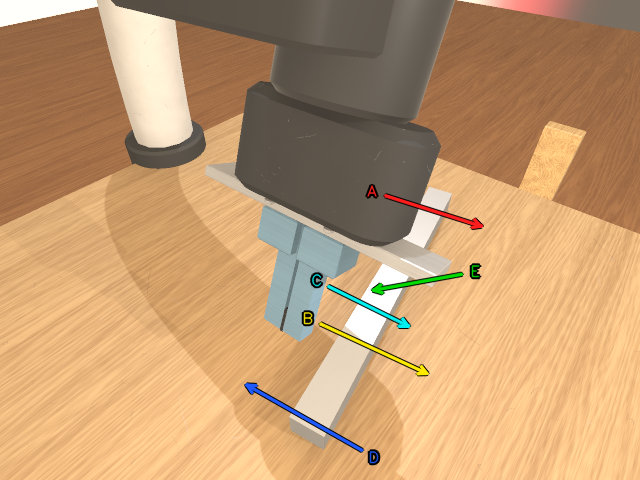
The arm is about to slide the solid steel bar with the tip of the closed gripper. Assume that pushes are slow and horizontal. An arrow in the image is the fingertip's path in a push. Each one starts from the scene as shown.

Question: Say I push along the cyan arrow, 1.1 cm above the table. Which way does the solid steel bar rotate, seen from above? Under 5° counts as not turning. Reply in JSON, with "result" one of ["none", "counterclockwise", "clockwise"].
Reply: {"result": "counterclockwise"}

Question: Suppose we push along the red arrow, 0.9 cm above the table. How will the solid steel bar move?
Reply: It slides, and turns clockwise by about 25° (seen from above).

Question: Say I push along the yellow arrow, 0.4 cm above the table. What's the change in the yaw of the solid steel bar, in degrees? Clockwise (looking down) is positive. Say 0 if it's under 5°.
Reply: -30
